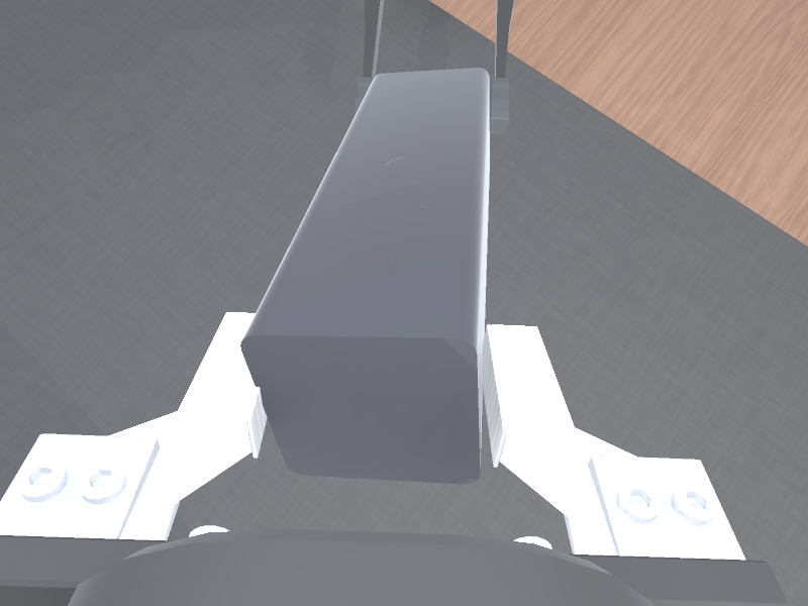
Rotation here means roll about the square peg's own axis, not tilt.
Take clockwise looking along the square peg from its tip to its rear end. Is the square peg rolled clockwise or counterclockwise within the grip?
Clockwise
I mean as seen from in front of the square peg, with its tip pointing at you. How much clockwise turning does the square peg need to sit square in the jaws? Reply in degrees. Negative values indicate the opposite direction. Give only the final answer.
-9.1
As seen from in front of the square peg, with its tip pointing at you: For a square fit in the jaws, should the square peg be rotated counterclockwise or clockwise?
Counterclockwise
